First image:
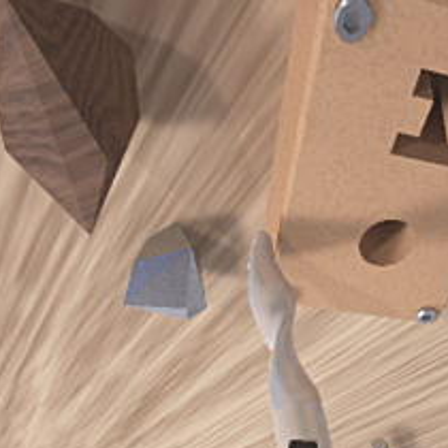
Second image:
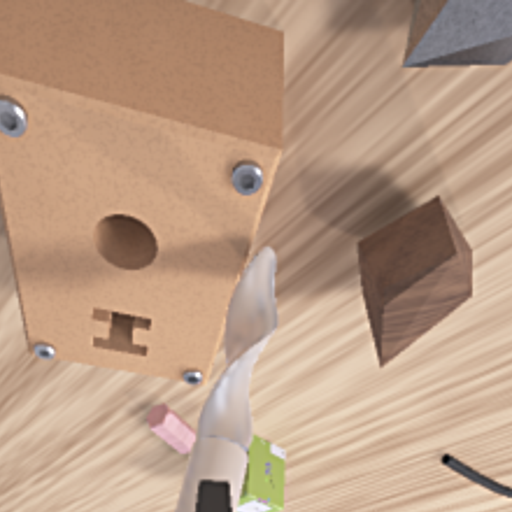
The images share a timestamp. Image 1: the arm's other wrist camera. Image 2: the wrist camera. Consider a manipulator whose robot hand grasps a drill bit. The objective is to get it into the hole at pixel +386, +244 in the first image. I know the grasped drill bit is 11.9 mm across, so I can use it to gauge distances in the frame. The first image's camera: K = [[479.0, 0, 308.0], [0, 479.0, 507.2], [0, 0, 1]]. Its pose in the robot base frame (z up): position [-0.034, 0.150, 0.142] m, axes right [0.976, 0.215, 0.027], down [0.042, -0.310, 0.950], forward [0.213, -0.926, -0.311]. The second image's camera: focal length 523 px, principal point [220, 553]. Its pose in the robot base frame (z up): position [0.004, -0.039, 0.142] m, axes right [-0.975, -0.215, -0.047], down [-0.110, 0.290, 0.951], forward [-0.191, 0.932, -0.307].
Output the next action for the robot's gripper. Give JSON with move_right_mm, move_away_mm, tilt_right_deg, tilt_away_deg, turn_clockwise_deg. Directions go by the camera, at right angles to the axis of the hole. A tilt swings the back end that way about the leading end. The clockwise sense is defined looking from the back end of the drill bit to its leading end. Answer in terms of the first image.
{"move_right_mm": 32.3, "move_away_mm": 4.5, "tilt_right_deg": -10, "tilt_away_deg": 0, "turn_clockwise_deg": 0}
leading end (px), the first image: [263, 250]
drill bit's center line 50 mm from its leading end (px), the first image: [299, 418]
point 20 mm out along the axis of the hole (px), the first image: [392, 305]
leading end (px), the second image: [264, 267]
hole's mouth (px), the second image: [125, 243]
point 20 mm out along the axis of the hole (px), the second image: [116, 313]
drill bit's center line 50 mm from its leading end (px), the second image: [219, 455]
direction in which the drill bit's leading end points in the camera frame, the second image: [0.21, -0.93, 0.29]
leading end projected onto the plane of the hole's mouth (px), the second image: [264, 256]
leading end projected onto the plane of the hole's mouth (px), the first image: [263, 239]

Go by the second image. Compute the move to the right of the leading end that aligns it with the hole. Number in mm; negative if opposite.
-33

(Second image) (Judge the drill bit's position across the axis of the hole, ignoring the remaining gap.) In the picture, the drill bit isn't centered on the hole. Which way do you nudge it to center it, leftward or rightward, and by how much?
Leftward, 33 mm
